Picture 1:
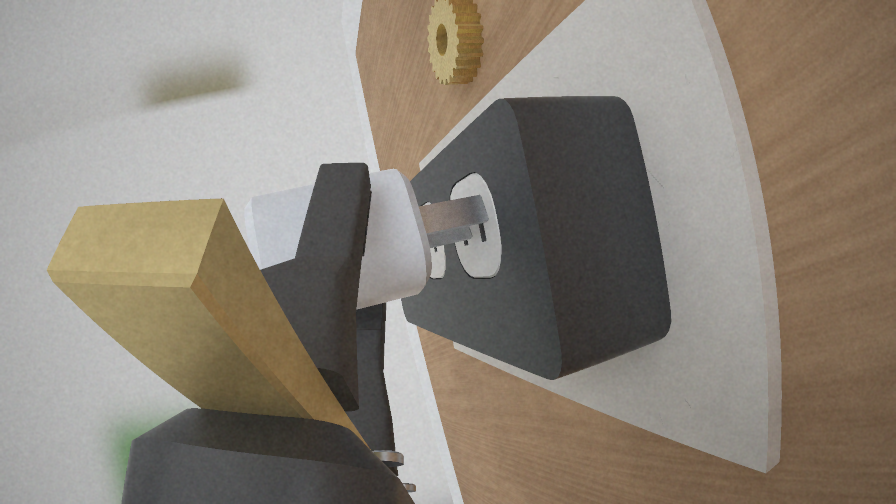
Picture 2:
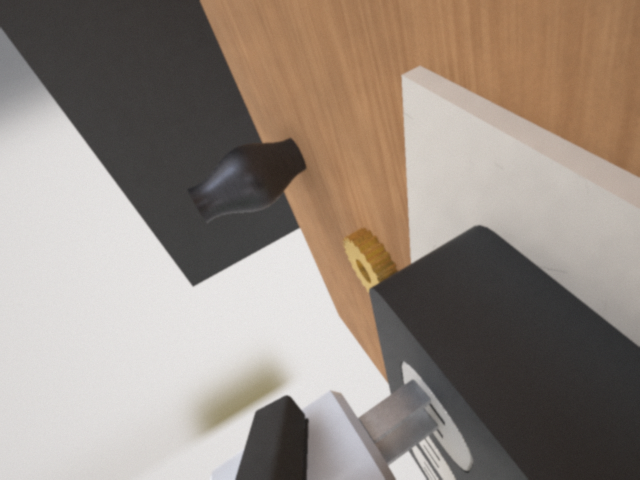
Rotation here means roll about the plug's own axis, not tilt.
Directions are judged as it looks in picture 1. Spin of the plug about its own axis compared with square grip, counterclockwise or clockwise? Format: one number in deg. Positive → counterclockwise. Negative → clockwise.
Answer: -23
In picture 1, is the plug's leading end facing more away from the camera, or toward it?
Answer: Away
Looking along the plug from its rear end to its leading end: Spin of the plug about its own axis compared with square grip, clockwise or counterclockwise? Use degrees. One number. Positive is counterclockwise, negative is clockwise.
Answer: -23
